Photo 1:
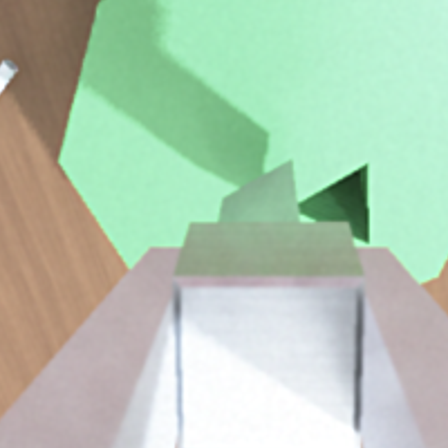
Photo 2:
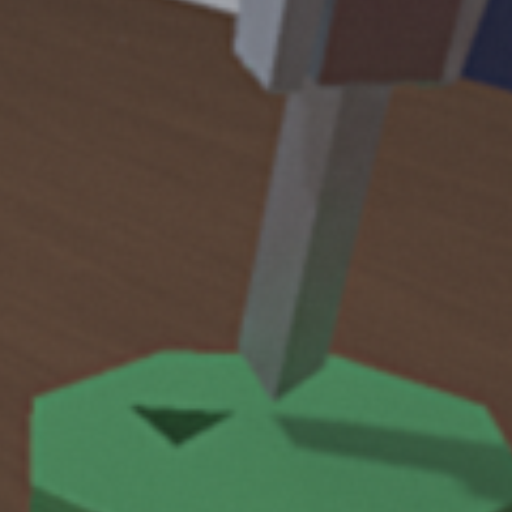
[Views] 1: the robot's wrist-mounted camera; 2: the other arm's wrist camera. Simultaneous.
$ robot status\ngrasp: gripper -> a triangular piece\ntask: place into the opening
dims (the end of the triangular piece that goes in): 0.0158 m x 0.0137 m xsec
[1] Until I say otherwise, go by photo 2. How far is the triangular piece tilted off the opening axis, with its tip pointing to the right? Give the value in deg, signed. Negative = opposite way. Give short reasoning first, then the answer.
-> Tip at [278, 372]
50 mm back along its center line: [334, 119]
If it were straight, that would be at [301, 89]
The difference has a component of 32.2 px to the right
At about 6.23 px/mm, that's 32.2 / 6.23 = 5.2 mm
Its back end leans asin(5.2 / 50) = 6° that way, so its tip points to the left
So: -6
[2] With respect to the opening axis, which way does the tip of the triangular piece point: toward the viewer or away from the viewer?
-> away
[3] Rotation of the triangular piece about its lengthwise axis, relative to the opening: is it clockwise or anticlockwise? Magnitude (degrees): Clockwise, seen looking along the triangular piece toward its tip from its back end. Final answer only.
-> clockwise, 4°
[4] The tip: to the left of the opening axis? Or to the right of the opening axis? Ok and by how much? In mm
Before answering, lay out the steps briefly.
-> Tip at [278, 372], opening at [180, 421]
Gap along the axis ≈ 10.5 mm
Pushed straight in, it lands at [274, 427]
Its miss has a component of 94.5 px to the right
Scale that way ≈ 5.66 px/mm
Offset = 94.5 / 5.66 = 16.7 mm
So: right, 16.7 mm
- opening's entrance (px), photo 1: [341, 206]
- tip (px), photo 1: [268, 197]
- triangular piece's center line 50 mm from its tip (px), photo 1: [268, 271]
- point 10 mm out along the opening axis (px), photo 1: [344, 230]
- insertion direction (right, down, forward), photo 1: [0.01, -0.53, 0.85]
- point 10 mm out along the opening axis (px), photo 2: [183, 368]
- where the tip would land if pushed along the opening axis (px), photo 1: [269, 173]
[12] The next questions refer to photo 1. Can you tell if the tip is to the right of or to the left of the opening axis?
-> left
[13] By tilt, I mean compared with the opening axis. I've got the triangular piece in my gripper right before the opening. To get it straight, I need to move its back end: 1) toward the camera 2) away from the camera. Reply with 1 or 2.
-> 2
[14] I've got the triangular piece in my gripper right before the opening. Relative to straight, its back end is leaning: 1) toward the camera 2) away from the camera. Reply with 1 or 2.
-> 1
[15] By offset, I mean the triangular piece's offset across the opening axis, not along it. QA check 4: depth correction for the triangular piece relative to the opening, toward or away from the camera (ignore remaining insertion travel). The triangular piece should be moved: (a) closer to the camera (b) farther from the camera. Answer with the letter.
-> b
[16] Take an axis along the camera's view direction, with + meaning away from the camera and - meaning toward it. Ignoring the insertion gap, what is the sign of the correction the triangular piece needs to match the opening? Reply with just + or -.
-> +
